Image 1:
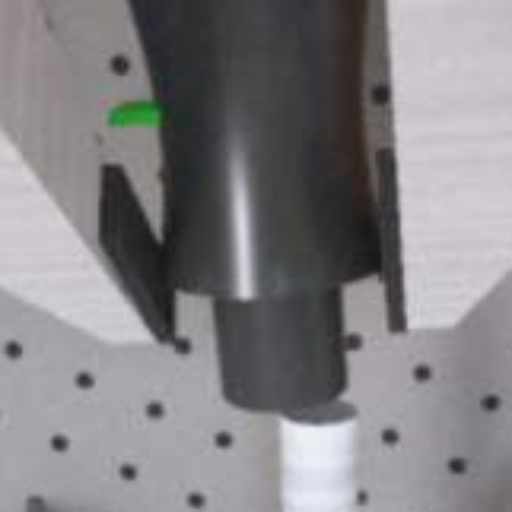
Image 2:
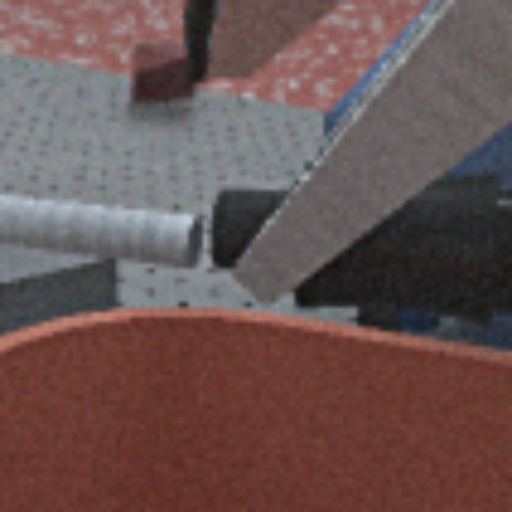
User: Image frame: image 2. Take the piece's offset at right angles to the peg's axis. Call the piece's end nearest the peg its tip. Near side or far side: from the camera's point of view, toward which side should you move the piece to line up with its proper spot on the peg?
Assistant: Near side

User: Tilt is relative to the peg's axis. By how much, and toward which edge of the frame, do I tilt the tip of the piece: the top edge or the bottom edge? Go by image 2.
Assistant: 2° toward the top edge

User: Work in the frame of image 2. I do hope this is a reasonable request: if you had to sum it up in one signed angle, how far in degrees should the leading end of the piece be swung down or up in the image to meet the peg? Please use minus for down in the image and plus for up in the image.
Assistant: +2°

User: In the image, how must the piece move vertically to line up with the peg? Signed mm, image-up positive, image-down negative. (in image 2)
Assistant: -2 mm

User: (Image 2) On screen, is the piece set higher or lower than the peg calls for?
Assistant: higher

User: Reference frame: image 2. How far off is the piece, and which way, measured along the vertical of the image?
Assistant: 2 mm toward the top

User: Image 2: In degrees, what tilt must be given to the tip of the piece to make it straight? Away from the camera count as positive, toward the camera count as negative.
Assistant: +3°

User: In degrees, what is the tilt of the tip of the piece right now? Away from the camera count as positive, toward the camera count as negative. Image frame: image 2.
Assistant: -3°

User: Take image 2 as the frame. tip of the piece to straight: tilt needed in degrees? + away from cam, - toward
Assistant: +3°
